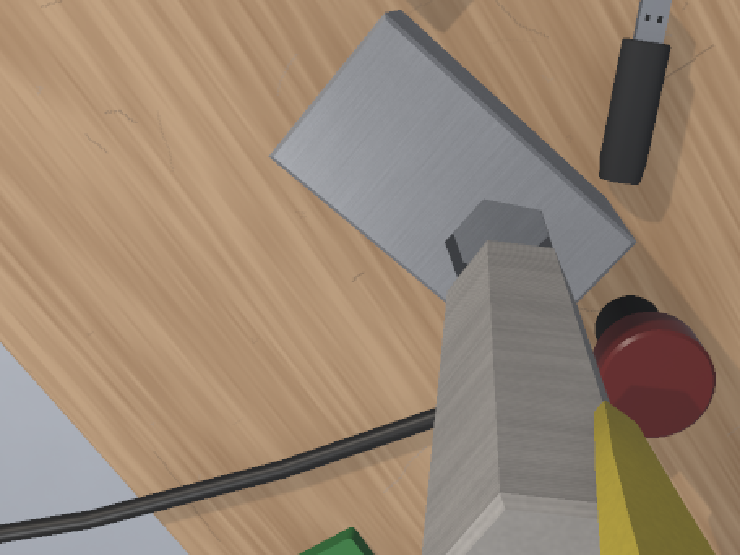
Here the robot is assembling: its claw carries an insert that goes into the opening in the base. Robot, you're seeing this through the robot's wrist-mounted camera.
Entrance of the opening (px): (501, 253)
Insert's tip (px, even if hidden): (512, 297)
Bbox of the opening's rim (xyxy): [446, 200, 556, 303]
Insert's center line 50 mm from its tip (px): (524, 393)
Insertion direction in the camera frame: [-0.02, -0.34, 0.94]
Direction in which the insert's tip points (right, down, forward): [-0.01, -0.34, 0.94]
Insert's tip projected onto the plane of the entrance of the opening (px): (506, 257)
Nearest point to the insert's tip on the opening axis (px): (507, 292)

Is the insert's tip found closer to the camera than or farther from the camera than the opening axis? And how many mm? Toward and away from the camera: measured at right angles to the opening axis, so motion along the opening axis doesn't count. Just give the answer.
Farther, 1.3 mm

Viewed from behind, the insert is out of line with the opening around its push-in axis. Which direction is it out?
Counterclockwise

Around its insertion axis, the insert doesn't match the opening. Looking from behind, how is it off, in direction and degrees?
Counter-clockwise by 4.5°

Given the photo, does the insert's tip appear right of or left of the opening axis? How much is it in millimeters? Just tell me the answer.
Right, 1.0 mm

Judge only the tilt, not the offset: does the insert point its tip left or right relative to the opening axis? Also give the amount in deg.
Right, 0.5°

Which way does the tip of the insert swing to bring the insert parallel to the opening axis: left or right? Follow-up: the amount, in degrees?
Left, 0.5°
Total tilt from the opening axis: 0.5°
